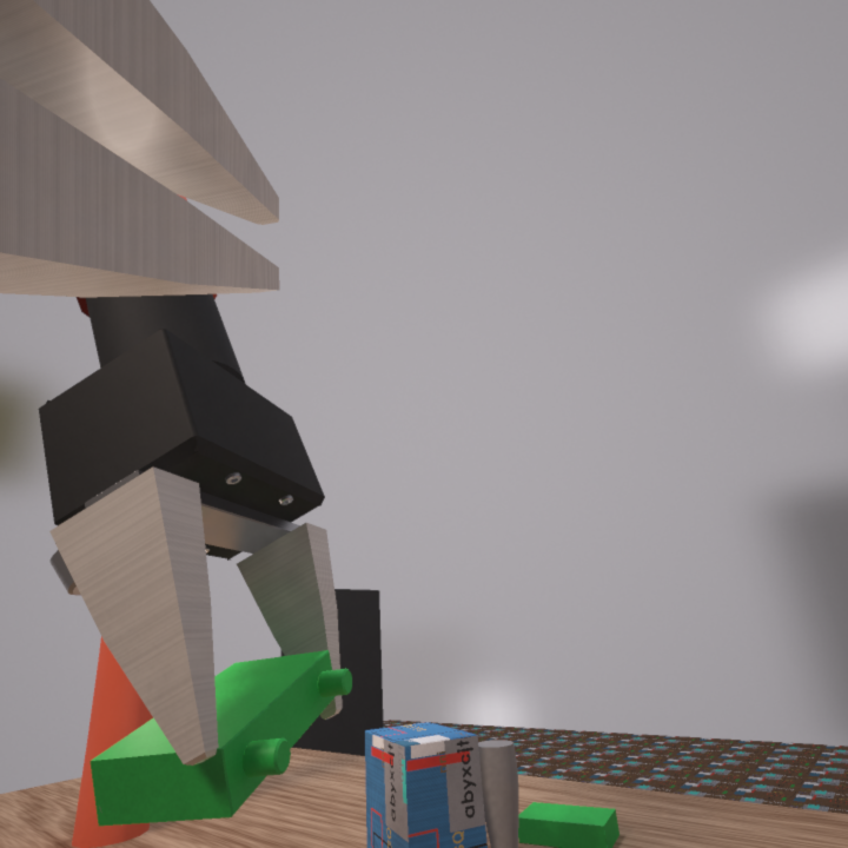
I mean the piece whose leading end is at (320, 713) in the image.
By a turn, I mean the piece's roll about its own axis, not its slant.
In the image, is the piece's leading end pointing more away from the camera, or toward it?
toward
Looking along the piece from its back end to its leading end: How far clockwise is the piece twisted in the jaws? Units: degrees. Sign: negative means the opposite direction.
18
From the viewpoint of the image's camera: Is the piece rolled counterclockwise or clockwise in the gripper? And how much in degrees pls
counterclockwise, 18°
